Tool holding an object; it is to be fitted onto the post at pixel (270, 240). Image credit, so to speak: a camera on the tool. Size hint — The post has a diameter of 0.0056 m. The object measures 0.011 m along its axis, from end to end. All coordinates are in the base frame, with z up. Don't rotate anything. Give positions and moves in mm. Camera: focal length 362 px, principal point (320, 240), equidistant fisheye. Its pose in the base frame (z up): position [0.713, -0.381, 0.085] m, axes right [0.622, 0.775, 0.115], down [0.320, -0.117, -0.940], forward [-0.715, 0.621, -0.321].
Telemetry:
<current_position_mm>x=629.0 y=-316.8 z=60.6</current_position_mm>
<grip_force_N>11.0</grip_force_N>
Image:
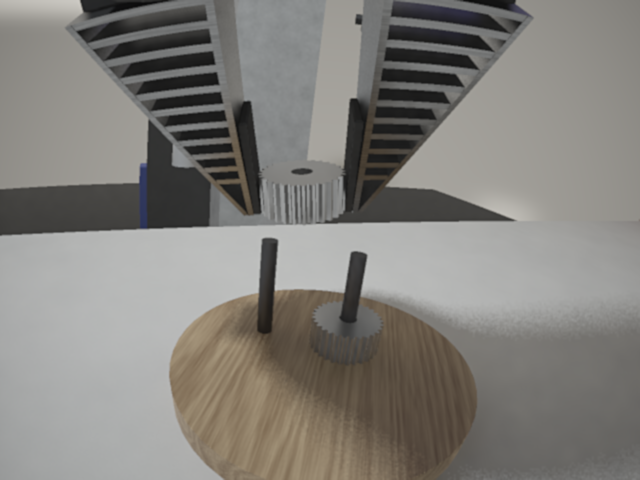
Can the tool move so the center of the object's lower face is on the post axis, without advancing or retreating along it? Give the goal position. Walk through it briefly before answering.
Now at x=629.0 y=-316.8 z=60.6
Move by x=-11.4 y=-3.2 z=0.0
x: 629.0 - 11.4 = 617.6
y: -316.8 - 3.2 = -320.0
z: 60.6 + 0.0 = 60.6
Answer: x=617.6 y=-320.0 z=60.6
